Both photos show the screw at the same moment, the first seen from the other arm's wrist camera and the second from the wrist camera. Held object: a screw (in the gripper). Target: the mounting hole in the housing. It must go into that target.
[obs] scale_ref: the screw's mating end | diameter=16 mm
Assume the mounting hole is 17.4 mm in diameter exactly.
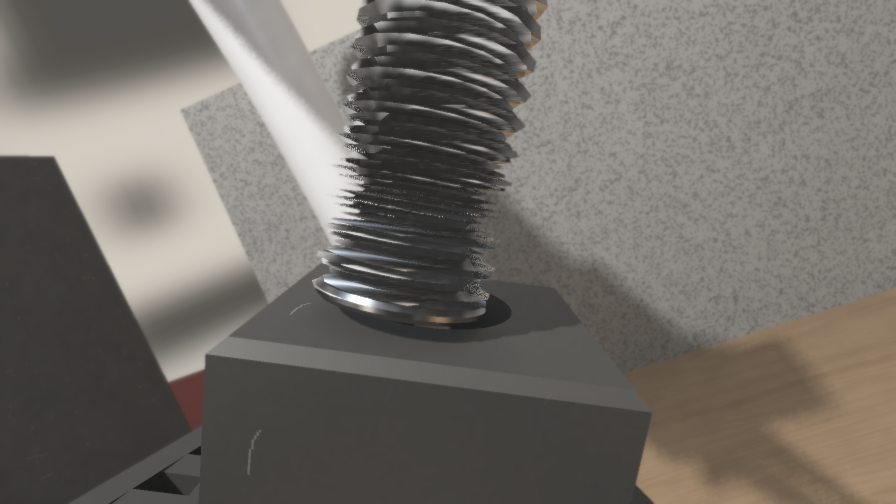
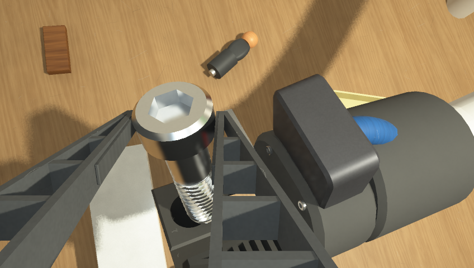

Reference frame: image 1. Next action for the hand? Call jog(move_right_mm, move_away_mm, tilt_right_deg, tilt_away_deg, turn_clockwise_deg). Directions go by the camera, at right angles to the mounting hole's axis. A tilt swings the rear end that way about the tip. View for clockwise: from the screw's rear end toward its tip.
jog(2.5, 5.8, -3, -6, 0)
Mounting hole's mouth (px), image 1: (427, 298)
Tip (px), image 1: (400, 303)
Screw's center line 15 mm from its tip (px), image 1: (430, 137)
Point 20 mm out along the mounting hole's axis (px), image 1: (454, 97)
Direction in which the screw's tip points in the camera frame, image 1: [-0.18, 0.98, 0.08]
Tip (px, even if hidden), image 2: (204, 208)
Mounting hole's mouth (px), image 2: (190, 209)
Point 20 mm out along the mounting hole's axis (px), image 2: (186, 185)
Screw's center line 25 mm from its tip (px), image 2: (194, 177)
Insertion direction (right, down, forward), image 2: [-0.03, 0.64, 0.77]
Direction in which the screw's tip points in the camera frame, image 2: [0.09, 0.64, 0.76]
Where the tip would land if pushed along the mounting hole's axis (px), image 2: (204, 209)
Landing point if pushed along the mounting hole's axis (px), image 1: (399, 313)
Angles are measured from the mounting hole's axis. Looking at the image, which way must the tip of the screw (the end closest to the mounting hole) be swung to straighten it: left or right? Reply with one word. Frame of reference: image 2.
left
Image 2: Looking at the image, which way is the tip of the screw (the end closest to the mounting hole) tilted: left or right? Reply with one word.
right
